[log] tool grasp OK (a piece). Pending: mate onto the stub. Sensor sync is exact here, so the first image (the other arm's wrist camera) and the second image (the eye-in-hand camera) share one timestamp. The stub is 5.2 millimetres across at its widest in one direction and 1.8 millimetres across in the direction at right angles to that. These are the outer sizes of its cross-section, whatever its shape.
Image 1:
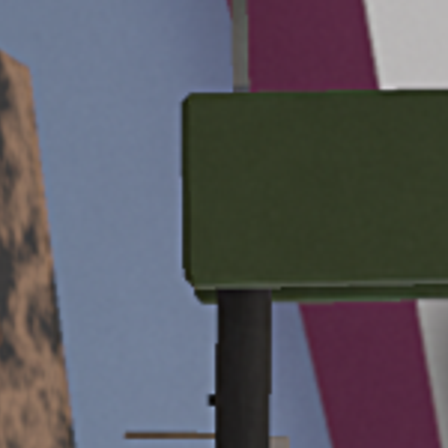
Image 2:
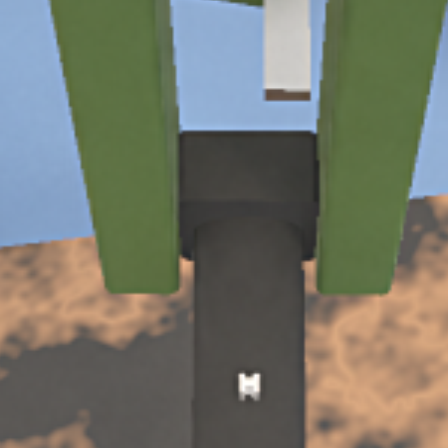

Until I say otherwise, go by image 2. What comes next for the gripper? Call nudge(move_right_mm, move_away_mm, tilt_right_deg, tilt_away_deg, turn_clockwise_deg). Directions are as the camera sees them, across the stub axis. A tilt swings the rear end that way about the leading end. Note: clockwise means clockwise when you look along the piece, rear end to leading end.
nudge(4.5, 0.3, 0, -2, 0)
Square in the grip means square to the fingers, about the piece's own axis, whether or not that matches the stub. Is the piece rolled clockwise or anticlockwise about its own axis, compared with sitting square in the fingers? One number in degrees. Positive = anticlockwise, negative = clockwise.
0
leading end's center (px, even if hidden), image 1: [244, 166]
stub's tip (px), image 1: [240, 90]
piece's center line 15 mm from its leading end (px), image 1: [243, 306]
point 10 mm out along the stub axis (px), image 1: [242, 179]
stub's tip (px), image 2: [287, 95]
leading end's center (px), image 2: [248, 162]
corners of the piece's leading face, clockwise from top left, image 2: [177, 128], [318, 129], [313, 193], [182, 192]
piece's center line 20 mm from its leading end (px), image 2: [248, 322]
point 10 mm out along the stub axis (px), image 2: [288, 169]
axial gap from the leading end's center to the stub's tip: 9.3 mm
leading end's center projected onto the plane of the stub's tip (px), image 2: [248, 93]
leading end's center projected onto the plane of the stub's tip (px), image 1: [242, 80]
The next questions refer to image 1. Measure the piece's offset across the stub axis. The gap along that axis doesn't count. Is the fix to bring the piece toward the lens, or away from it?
Away from the lens, 4.5 mm.
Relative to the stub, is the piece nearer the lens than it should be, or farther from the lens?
Nearer
